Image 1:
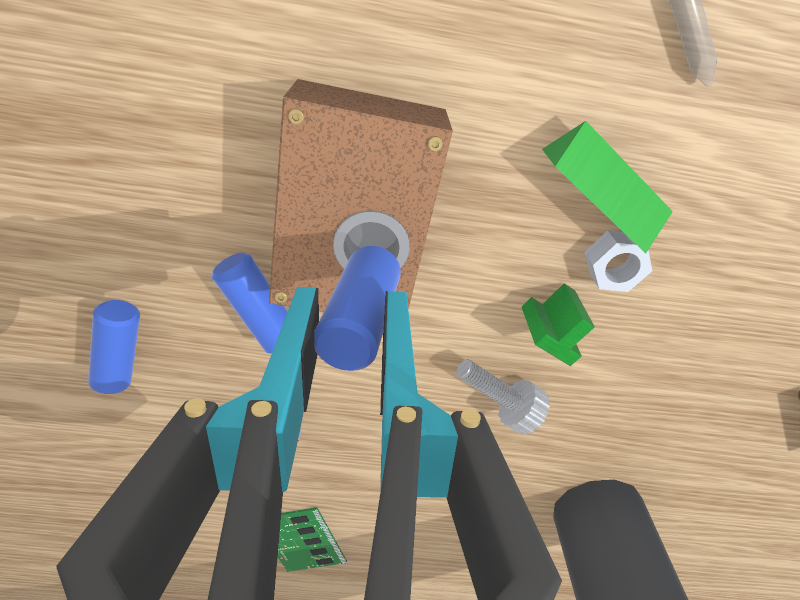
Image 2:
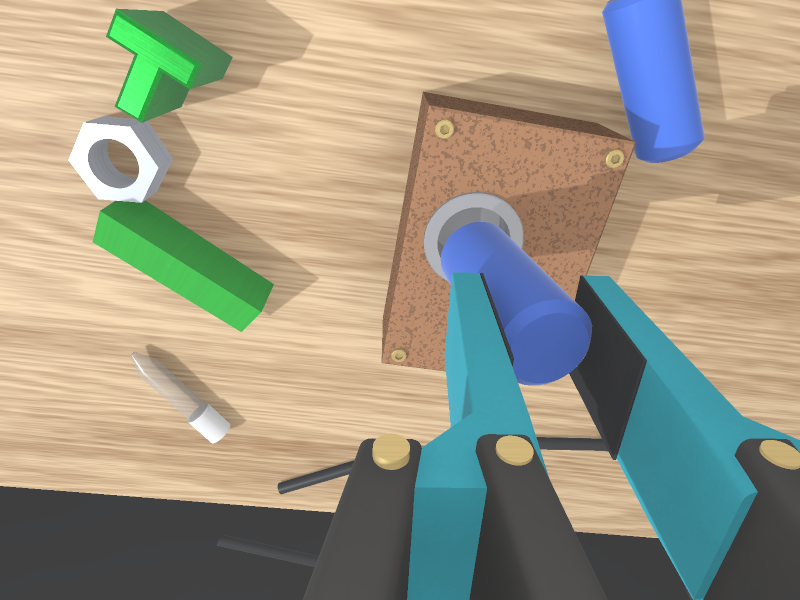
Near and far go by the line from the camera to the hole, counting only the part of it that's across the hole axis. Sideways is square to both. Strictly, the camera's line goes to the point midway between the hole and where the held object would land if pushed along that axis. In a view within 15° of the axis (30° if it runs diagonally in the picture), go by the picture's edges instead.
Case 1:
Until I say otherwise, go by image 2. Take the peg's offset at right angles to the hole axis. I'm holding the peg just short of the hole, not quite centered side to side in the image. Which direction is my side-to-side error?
Leftward.
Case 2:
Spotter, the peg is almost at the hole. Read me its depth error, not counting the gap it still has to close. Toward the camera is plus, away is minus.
+2.3 mm
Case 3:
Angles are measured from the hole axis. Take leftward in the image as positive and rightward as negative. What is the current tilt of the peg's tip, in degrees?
9°
